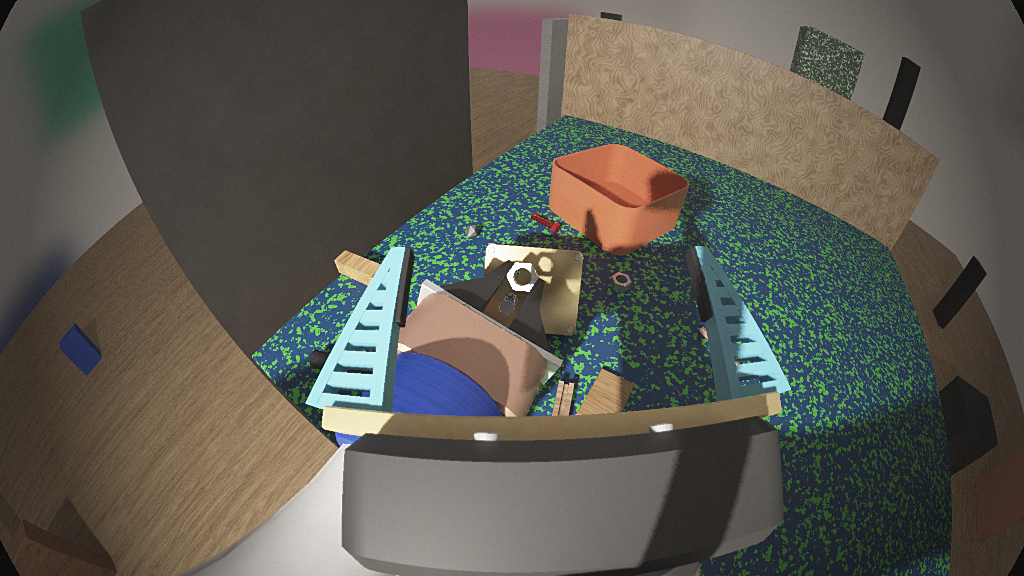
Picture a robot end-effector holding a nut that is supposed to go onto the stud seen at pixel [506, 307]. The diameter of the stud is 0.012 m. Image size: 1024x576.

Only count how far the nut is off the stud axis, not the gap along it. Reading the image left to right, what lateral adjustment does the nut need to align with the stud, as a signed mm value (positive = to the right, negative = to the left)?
-13 mm
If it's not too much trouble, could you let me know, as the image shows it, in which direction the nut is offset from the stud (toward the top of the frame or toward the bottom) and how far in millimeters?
Toward the top of the frame, 25 mm
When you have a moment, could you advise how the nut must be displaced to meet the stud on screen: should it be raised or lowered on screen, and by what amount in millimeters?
Lowered, 25 mm
